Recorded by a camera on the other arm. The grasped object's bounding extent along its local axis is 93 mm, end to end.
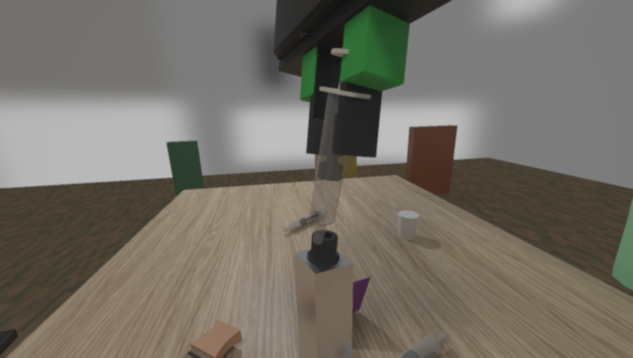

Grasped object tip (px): [317, 242]
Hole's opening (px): [325, 234]
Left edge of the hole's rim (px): [318, 234]
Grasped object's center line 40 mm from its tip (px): [329, 172]
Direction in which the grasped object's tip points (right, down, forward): [-0.14, 0.92, 0.35]
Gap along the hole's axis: 0.05 cm
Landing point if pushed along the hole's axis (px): [317, 242]

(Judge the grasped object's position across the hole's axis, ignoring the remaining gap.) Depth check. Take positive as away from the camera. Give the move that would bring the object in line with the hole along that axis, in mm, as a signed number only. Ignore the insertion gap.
+10.8

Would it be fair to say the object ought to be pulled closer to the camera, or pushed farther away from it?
pushed

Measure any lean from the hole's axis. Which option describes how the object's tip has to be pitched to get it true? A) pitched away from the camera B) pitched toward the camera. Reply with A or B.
B

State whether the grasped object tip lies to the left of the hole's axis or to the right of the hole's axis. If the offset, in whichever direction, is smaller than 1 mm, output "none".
Left

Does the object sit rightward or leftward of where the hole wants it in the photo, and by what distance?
Leftward, 3.7 mm

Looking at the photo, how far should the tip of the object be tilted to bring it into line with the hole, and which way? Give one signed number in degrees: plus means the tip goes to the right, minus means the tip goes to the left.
5°

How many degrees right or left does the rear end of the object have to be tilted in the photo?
5° left.
